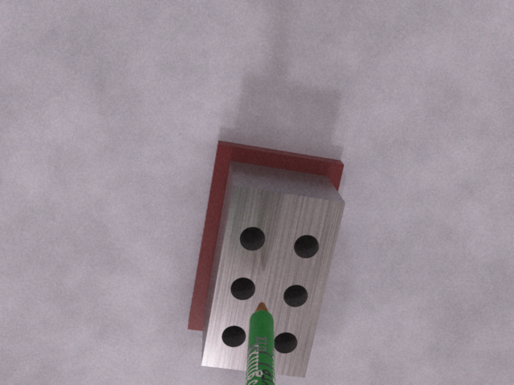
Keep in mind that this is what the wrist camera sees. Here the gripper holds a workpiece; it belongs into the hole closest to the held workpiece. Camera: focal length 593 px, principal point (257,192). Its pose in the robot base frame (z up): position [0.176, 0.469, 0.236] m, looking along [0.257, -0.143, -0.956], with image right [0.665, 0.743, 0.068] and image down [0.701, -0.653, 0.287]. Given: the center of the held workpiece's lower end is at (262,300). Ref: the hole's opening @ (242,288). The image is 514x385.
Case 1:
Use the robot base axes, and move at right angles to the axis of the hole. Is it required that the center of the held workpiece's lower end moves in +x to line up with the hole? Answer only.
No
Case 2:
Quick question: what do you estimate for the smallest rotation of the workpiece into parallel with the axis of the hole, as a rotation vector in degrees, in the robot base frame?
[-1, 6, 0]
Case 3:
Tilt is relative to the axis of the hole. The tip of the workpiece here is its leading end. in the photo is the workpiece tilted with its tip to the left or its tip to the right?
right
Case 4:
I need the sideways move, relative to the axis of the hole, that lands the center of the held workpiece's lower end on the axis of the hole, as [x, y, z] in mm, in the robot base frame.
[-4.0, -4.6, 0.0]
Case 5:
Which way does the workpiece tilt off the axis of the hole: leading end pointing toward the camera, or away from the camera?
Away
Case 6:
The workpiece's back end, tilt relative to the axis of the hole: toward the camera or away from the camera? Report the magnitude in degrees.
Toward, 5°
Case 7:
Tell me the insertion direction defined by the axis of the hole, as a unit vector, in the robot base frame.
[0.00, 0.00, -1.00]
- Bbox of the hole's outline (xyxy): [230, 277, 255, 300]
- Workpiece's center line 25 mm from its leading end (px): (261,332)
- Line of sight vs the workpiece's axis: 23°
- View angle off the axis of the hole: 26°
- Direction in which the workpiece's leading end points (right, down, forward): [0.01, -0.21, 0.98]
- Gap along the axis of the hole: 10 mm
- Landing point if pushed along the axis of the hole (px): (260,288)
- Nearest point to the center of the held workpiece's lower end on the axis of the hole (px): (244,301)
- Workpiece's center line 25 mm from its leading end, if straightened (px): (268,338)
